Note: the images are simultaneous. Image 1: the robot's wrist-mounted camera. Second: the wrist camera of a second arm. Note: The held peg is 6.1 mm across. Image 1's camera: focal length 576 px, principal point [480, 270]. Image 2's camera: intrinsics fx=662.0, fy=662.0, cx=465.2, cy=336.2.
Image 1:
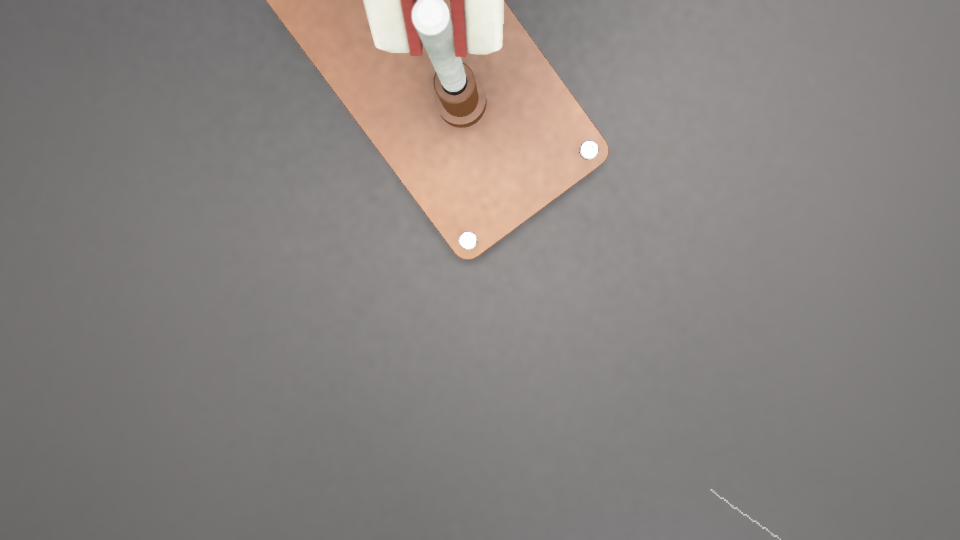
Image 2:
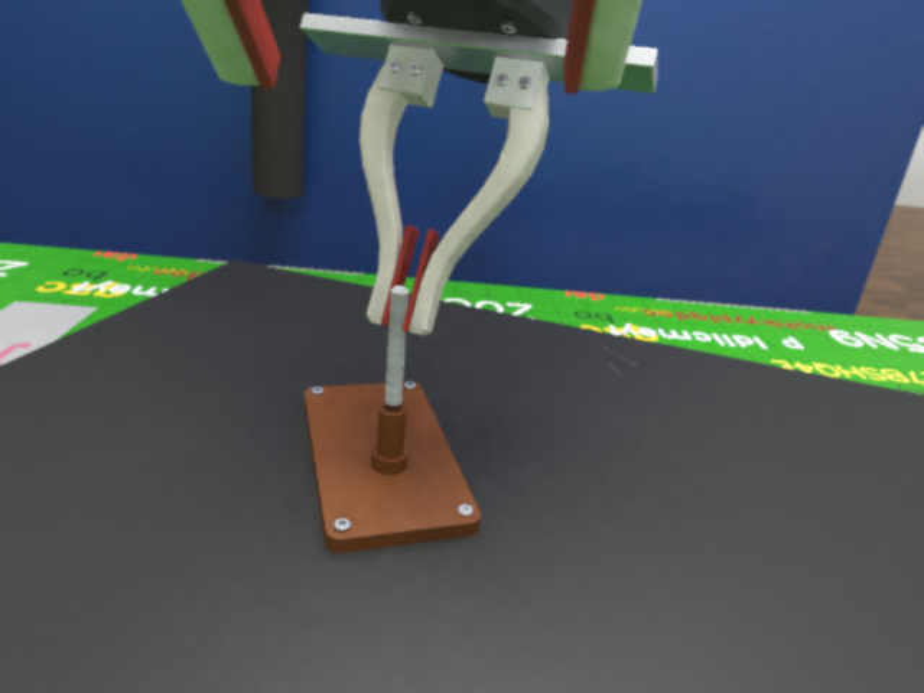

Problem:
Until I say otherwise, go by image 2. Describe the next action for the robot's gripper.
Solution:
It's lined up and straight, so push it straight in.
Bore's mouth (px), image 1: [454, 81]
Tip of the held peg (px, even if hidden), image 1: [453, 79]
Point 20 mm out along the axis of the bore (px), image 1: [445, 59]
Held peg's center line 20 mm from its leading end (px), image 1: [445, 56]
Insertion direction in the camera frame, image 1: [0.04, -0.09, 0.99]
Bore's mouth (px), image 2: [392, 407]
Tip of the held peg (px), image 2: [393, 403]
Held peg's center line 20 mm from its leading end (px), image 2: [396, 354]
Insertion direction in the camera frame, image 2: [-0.10, 0.91, 0.41]
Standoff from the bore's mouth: 1.8 mm
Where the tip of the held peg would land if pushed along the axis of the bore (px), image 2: [392, 407]
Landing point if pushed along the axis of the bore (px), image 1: [454, 81]
